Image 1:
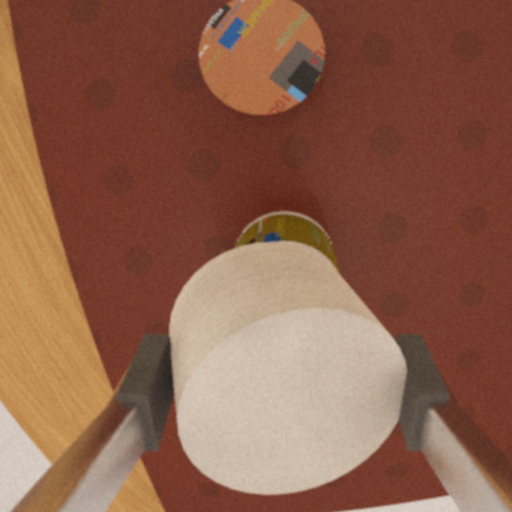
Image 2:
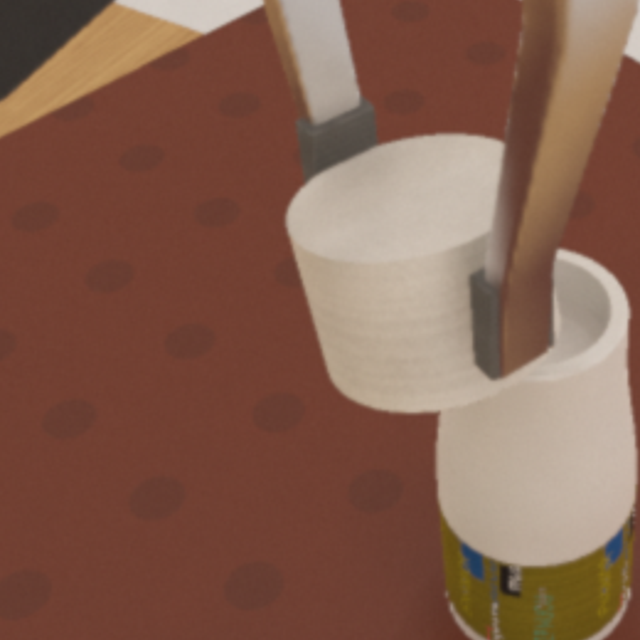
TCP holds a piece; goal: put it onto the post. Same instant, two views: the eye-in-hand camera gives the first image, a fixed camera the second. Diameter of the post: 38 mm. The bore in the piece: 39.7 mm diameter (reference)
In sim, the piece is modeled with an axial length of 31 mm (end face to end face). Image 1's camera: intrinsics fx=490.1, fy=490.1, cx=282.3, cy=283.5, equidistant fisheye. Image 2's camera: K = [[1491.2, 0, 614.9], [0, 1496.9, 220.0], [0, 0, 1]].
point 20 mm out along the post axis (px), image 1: (285,433)
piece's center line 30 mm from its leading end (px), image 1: (297,411)
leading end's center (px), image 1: (263,329)
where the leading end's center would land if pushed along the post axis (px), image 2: (447,382)
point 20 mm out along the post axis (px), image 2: (532,234)
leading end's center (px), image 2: (444,339)
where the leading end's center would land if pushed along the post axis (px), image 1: (264,306)
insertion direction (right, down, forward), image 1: [0.00, -0.43, 0.90]
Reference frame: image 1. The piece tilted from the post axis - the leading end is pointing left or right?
left
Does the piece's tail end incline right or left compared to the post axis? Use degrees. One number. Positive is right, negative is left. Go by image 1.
+13.8
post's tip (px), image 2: (534,308)
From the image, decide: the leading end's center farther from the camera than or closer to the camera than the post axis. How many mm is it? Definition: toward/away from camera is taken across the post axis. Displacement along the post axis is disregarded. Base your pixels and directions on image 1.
closer, 24.9 mm
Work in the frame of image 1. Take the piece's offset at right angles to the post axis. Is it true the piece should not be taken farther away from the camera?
No
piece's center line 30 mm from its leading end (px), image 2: (411,199)
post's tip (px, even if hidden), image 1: (284,385)
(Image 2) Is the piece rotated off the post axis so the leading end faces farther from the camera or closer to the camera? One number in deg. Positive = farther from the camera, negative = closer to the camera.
-11.4
